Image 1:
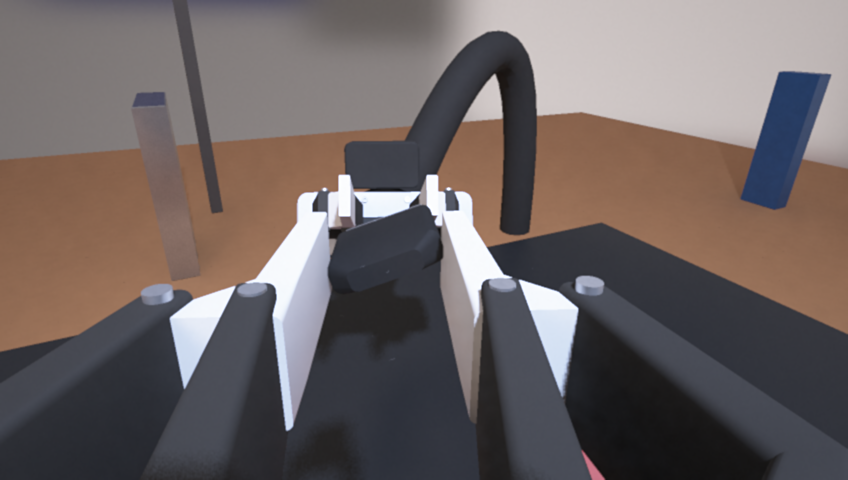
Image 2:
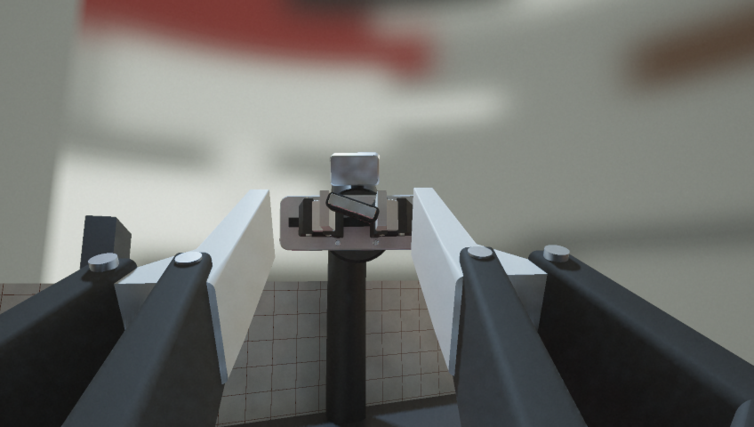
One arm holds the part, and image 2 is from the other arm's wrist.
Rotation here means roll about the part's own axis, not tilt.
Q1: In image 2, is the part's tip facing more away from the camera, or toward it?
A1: toward
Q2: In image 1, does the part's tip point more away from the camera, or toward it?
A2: away
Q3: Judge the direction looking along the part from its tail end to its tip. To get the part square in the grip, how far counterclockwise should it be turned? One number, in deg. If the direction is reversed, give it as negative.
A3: -19
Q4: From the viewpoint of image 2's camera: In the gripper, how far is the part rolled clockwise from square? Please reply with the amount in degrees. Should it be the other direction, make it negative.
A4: +19
